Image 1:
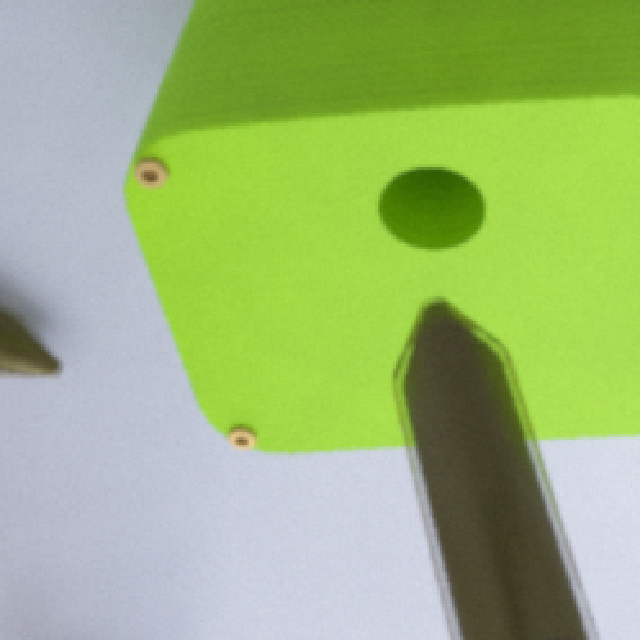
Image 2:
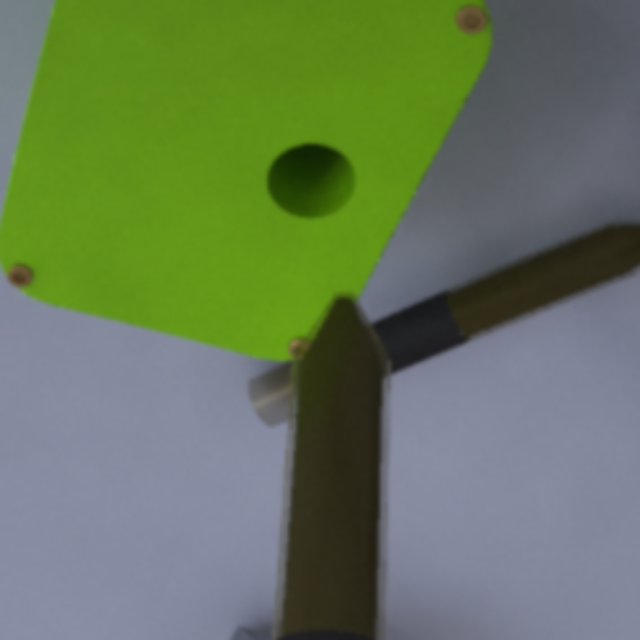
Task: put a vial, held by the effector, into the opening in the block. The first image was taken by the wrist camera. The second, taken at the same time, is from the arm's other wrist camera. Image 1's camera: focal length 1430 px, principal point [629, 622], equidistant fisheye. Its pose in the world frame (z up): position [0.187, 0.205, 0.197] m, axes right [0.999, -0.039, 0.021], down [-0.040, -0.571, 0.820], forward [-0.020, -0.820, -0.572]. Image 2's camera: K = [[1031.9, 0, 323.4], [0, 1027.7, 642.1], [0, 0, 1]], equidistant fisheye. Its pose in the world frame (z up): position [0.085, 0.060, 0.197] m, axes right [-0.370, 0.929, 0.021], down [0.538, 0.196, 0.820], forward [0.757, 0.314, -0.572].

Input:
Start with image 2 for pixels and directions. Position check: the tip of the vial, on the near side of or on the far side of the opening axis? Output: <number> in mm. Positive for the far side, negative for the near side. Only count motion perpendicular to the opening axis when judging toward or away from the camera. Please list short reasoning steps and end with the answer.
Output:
Image 2: tip at [344, 298], opening at [311, 181]
Image 1: tip at [434, 307], opening at [431, 209]
Let g be the gap along the axis, d the offset away from image 2's camera, and s the offset to the right in image 2
s ≈ 4.1 mm
In image 2 it looks 16.8 mm out along the axis: 0.49 g + 0.87 d - 0.02 s = 16.8
In image 1 it looks 11.0 mm out along the axis: 0.63 g - 0.47 d - 0.62 s = 11.0
Solving: g = 25.3 mm, d = 5.1 mm
=> +5.1
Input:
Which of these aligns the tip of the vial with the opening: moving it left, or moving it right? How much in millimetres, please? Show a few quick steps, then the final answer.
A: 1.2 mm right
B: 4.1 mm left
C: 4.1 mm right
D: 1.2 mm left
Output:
Tip at [344, 298], opening at [311, 181]
Gap along the axis ≈ 25.4 mm
Pushed straight in, it lands at [338, 207]
Its miss has a component of 26.2 px right
Scale that way ≈ 6.37 px/mm
Offset = 26.2 / 6.37 = 4.1 mm
=> B
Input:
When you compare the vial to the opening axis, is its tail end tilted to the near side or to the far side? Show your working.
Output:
If it were straight, the vial would be seen about 36° from end-on
It's seen about 49° from end-on
Its tail end leans 49 - 36 = 13° to the far side, so its tip points to the near side
=> far side
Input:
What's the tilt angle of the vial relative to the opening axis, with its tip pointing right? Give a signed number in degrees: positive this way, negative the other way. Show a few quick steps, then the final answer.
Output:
Tip at [344, 298]
30 mm back along its center line: [336, 479]
If it were straight, that would be at [353, 444]
The difference has a component of 18.3 px left
At about 8.16 px/mm, that's 18.3 / 8.16 = 2.2 mm
Its tail end leans asin(2.2 / 30) = 4° that way, so its tip points right
=> +4
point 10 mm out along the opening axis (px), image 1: [425, 259]
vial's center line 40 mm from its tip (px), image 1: [506, 574]
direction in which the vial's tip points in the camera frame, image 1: [-0.26, -0.77, 0.58]
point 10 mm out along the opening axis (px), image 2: [312, 213]
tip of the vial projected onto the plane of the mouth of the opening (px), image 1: [449, 171]
